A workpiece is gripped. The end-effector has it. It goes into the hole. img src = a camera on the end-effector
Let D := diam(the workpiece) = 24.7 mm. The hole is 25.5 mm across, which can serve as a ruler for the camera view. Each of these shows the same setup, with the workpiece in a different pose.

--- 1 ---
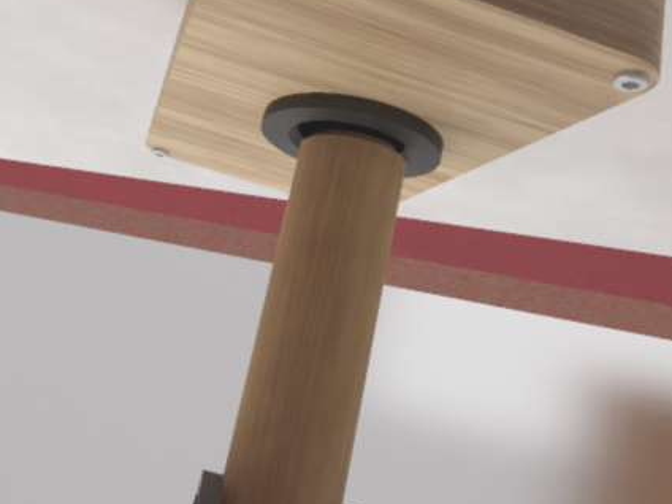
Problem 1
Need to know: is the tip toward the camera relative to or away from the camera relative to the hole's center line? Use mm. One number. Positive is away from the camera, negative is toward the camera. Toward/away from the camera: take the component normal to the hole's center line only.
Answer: -2

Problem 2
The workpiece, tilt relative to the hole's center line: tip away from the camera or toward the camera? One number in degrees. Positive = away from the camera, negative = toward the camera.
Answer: -0.8
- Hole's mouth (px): (348, 146)

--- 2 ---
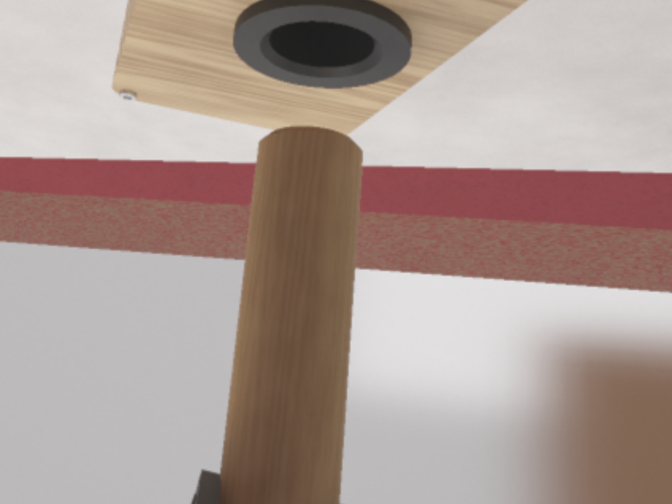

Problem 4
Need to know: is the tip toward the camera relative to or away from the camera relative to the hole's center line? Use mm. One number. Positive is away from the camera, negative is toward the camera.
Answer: +4

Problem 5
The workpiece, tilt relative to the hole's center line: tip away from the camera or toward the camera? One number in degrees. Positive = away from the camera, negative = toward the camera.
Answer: 0.0
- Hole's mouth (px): (320, 51)

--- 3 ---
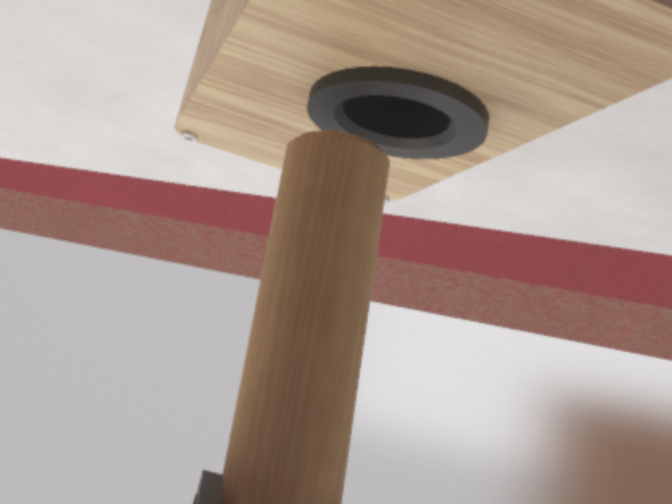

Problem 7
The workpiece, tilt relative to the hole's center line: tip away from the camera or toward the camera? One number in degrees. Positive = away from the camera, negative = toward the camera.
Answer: -0.3
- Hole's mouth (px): (394, 123)

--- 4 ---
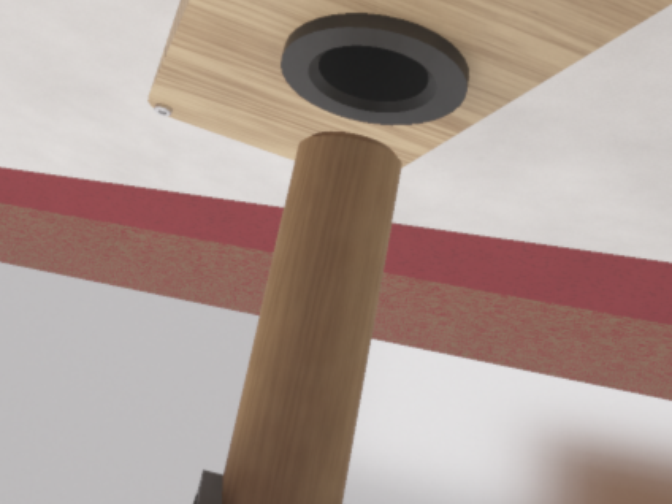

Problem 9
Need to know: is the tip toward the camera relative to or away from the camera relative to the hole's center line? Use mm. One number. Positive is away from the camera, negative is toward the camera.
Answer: +10

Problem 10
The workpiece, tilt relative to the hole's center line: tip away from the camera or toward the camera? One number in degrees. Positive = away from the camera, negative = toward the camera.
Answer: -4.0
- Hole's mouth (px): (371, 81)

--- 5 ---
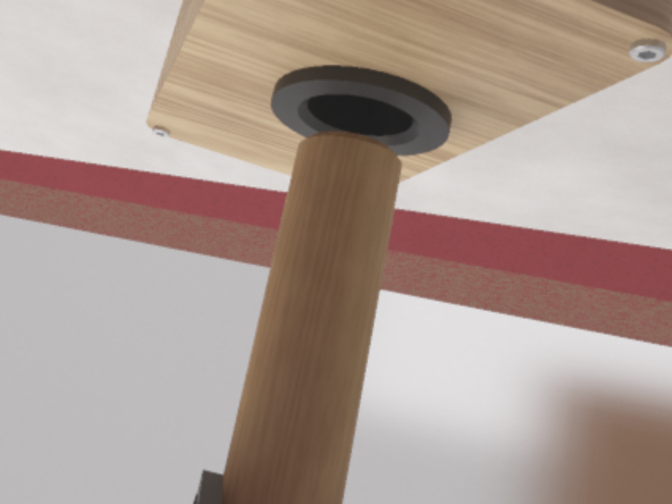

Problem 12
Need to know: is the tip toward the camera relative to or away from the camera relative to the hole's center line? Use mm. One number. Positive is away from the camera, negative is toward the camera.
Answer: 0

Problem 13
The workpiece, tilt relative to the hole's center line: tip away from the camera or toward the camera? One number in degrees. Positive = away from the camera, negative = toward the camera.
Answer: 0.0
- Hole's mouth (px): (357, 121)

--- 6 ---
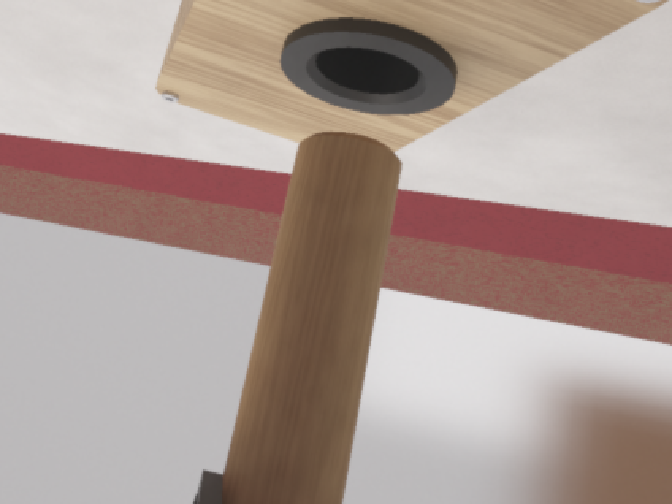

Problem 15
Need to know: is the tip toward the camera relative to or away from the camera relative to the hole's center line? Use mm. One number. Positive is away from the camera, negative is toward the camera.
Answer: 0

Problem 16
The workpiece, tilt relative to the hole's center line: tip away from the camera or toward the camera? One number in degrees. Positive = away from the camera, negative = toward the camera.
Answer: 0.0
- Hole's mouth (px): (365, 77)

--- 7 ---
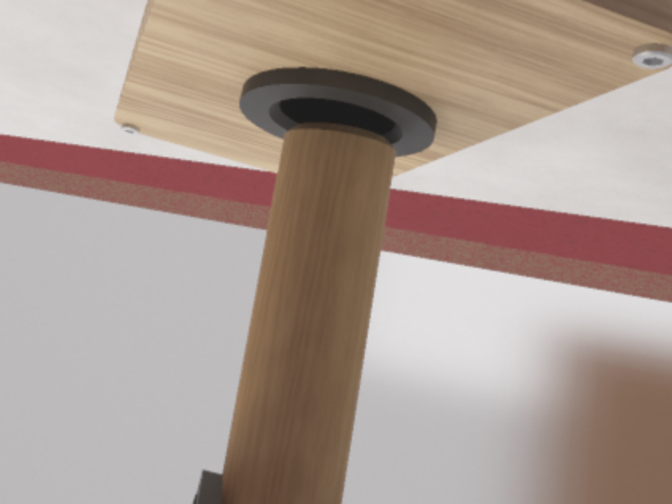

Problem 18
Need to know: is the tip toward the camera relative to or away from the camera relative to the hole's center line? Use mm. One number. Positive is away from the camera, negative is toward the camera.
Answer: +2

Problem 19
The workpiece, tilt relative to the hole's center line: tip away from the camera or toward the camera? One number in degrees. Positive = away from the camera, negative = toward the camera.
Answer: -5.6
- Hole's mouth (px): (334, 124)

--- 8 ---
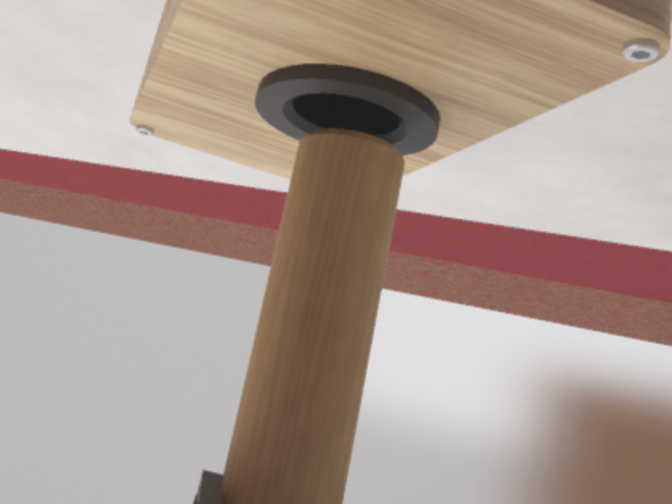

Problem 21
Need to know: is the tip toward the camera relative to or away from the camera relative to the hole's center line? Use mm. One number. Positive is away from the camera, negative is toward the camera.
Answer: +1

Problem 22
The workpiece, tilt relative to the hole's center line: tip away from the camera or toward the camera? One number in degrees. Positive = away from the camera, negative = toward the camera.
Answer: -2.4
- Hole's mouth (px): (344, 121)
